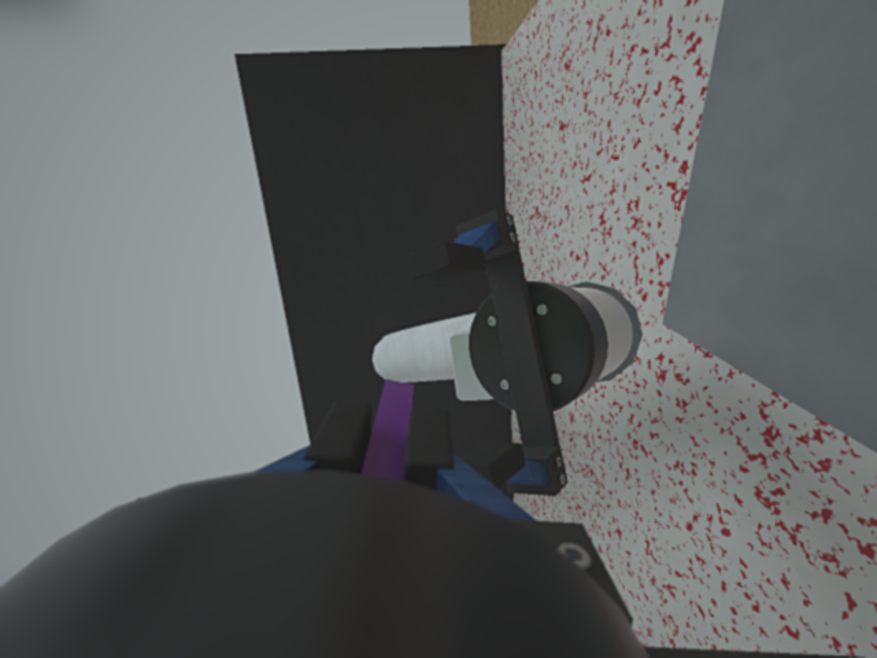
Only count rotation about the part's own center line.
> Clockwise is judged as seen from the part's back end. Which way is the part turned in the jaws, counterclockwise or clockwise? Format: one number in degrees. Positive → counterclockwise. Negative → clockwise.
-10

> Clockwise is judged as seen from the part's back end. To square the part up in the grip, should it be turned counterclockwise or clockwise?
counterclockwise

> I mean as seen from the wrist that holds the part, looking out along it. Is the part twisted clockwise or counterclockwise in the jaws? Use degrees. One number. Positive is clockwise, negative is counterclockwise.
10

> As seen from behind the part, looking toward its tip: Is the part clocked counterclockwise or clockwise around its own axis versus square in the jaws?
clockwise
